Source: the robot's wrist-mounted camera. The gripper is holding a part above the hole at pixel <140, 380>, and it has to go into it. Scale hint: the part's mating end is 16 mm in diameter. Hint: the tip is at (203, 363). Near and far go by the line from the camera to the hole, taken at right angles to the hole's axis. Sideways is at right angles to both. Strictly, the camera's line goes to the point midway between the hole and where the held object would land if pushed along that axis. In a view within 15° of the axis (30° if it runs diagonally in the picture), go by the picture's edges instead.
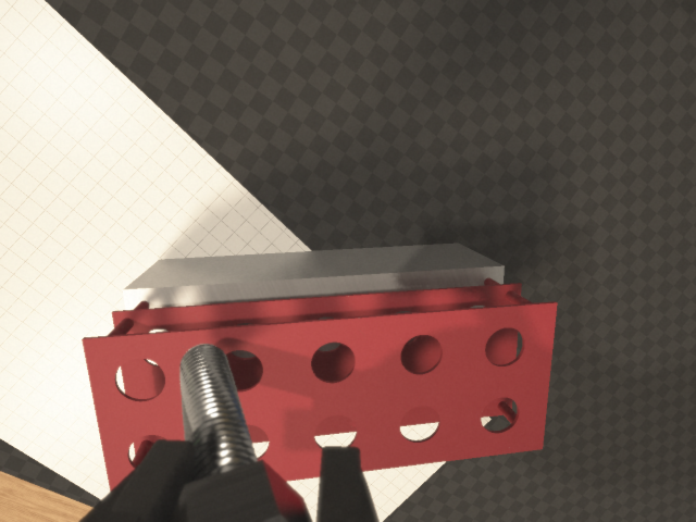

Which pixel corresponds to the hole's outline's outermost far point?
(130, 399)
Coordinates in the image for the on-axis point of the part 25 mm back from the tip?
(210, 401)
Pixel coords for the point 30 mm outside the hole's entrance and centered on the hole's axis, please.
(108, 430)
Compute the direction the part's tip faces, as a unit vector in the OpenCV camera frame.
[-0.39, -0.23, 0.89]
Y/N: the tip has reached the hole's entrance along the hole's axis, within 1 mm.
No
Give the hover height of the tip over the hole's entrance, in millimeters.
11 mm
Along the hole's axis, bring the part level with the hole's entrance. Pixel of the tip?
(209, 349)
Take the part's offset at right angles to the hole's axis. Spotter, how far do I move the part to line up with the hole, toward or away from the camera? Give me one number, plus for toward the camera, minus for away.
-22 mm
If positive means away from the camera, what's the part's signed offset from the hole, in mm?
-22 mm
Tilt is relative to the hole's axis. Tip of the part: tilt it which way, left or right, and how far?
13° to the right
